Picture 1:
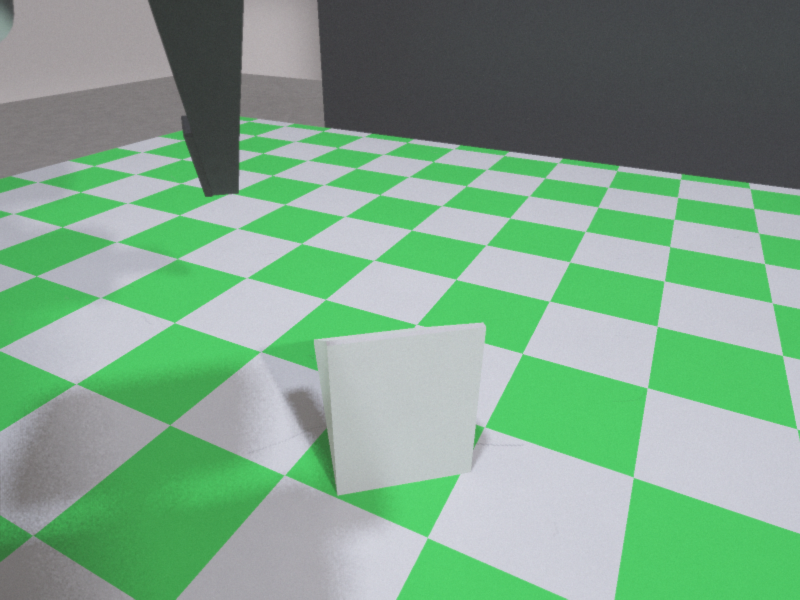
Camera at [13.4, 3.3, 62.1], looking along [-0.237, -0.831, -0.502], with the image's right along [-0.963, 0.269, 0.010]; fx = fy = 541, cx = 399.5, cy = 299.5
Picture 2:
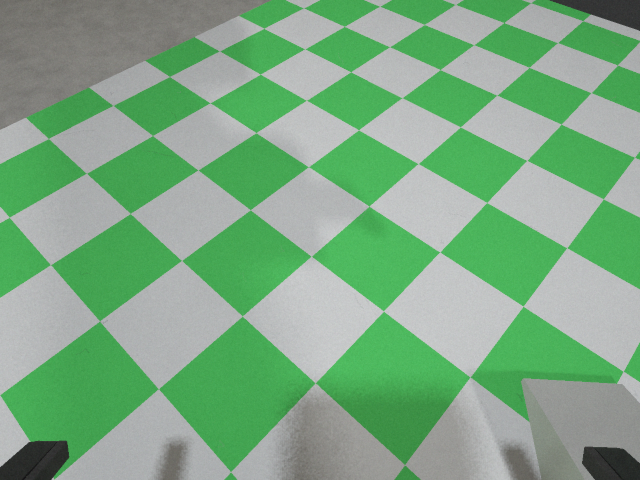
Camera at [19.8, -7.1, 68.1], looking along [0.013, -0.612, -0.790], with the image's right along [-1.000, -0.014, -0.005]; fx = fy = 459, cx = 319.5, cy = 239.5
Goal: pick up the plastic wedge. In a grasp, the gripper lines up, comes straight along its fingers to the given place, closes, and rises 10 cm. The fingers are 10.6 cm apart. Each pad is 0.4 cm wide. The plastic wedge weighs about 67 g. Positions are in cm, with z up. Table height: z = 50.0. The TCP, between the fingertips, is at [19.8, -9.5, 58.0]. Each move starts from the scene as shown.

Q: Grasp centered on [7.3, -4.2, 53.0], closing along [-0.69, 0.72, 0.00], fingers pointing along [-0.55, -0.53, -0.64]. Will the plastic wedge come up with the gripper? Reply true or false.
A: false

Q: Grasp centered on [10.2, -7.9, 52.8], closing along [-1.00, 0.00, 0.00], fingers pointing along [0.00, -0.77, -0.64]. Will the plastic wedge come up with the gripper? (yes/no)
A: yes

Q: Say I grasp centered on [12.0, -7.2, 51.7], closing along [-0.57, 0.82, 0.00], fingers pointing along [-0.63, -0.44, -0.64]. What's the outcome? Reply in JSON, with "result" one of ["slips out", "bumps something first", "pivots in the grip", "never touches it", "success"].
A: {"result": "slips out"}

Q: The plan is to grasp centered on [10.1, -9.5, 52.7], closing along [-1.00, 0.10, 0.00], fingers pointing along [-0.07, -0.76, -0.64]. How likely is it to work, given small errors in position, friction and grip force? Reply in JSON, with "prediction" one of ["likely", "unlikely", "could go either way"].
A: {"prediction": "likely"}

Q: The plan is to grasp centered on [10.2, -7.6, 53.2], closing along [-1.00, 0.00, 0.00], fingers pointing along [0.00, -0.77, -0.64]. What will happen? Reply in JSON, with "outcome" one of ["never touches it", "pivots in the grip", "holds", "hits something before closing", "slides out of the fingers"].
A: {"outcome": "holds"}

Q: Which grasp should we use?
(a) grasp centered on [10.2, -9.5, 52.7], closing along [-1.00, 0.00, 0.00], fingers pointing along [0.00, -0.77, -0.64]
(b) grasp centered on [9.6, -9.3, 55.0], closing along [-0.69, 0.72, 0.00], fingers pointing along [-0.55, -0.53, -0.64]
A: (a)

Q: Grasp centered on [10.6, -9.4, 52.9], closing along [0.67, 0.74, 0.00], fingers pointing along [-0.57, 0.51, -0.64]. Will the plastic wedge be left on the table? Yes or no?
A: Yes

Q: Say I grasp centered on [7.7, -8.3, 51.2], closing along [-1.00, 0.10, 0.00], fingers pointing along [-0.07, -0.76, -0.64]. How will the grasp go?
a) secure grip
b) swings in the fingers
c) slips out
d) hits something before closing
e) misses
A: a

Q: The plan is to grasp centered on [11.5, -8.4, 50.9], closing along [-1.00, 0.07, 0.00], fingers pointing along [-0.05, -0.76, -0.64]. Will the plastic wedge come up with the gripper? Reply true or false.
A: true
